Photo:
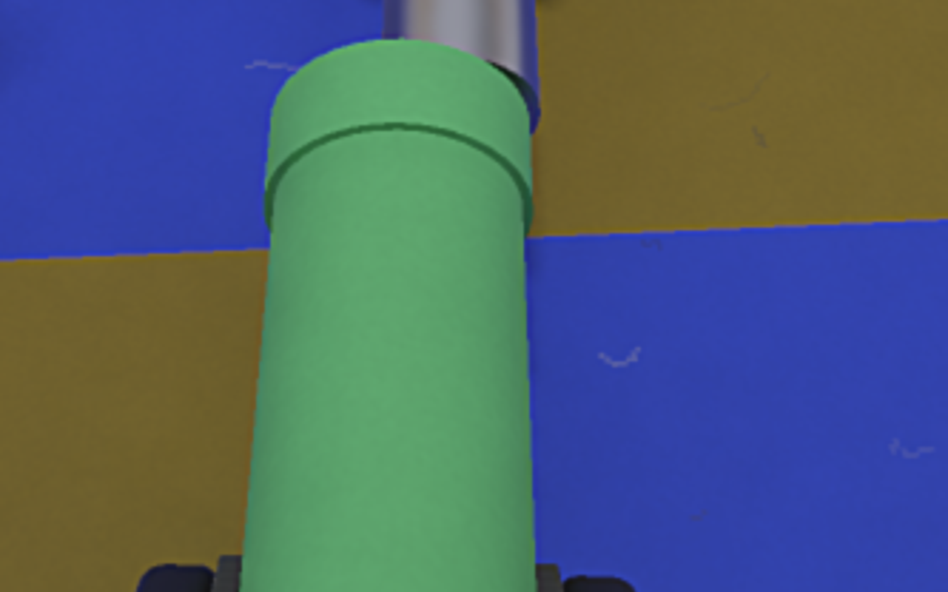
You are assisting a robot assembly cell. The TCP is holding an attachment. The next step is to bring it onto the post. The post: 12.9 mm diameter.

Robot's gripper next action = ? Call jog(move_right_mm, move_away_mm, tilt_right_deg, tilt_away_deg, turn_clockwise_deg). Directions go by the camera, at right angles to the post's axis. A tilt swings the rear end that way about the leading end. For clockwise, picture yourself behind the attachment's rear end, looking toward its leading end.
jog(4.7, 0.0, 0, 0, 0)
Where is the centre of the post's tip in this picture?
(459, 113)
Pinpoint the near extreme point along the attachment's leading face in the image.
(399, 36)
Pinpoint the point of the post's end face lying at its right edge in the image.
(540, 114)
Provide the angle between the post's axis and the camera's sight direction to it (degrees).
48.1°
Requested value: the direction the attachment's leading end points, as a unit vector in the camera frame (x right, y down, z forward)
[0.02, -0.70, 0.71]
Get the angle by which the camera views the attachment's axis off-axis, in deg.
48.5°
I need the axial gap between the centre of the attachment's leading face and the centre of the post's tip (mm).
2 mm
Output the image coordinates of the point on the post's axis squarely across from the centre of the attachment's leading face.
(459, 127)
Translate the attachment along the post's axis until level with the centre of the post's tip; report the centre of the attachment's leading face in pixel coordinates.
(400, 112)
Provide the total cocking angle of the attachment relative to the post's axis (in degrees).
0.0°
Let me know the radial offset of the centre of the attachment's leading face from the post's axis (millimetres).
5 mm
